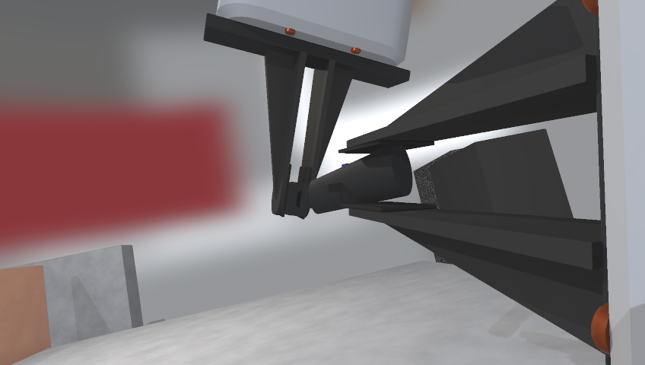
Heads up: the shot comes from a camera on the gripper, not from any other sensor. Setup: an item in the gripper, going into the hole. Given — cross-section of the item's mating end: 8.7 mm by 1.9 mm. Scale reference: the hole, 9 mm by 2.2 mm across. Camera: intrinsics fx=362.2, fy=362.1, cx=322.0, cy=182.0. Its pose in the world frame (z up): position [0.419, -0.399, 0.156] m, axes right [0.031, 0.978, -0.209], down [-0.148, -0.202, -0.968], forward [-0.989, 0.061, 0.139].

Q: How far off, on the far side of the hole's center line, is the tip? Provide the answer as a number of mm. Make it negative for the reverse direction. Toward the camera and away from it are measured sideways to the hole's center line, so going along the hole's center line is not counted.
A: +1.8

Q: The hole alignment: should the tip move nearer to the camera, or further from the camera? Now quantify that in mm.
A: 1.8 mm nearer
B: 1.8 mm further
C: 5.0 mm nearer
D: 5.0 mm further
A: A

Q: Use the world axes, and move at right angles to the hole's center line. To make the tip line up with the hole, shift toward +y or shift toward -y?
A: -y

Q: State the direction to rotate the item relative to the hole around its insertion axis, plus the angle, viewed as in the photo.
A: clockwise, 14°

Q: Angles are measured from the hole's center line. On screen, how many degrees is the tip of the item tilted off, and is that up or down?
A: 8°, down

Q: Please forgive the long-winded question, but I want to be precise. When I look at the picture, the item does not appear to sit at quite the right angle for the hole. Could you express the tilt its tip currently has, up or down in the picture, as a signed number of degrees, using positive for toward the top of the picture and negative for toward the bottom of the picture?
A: -8°

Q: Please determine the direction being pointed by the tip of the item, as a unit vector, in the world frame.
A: [-0.94, -0.34, 0.05]

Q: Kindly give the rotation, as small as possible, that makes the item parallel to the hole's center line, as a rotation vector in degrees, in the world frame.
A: [-3, 7, -2]

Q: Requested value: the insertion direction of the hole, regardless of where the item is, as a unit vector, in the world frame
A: [-0.94, -0.30, 0.19]
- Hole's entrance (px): [298, 199]
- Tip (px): [307, 200]
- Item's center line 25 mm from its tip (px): [327, 193]
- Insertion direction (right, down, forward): [-0.36, 0.02, 0.93]
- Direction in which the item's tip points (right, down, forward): [-0.37, 0.15, 0.92]
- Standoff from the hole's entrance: 7.6 mm
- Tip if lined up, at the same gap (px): [303, 199]
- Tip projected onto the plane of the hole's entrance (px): [302, 199]
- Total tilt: 8°
